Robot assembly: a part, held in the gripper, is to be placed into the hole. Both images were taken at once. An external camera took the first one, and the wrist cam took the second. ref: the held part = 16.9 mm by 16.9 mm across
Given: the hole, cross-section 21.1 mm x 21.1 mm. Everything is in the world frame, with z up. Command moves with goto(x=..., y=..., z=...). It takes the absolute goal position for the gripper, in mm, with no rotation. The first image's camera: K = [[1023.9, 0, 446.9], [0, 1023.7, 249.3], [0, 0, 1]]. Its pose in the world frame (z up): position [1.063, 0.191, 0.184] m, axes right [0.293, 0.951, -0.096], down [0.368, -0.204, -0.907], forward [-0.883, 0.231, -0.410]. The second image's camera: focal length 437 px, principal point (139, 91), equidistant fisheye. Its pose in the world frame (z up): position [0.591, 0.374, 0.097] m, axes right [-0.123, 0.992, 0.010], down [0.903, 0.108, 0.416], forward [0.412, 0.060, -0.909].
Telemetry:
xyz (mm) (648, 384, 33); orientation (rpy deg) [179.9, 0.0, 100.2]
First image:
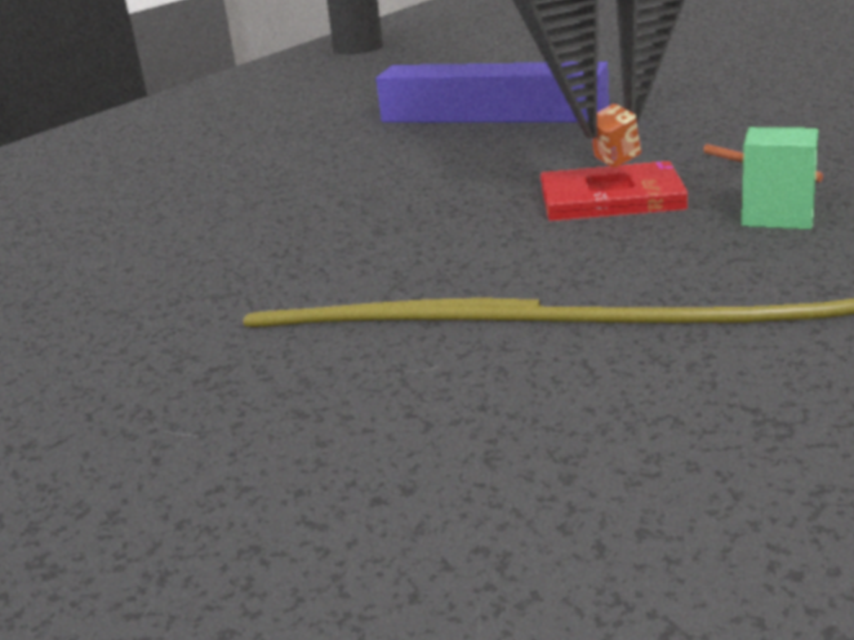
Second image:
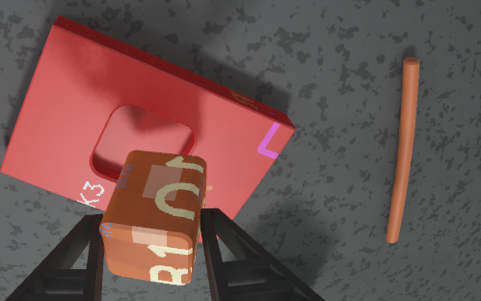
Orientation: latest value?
[179.9, 0.0, 100.2]
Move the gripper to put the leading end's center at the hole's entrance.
goto(x=649, y=379, z=21)
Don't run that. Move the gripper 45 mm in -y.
goto(x=648, y=339, z=33)
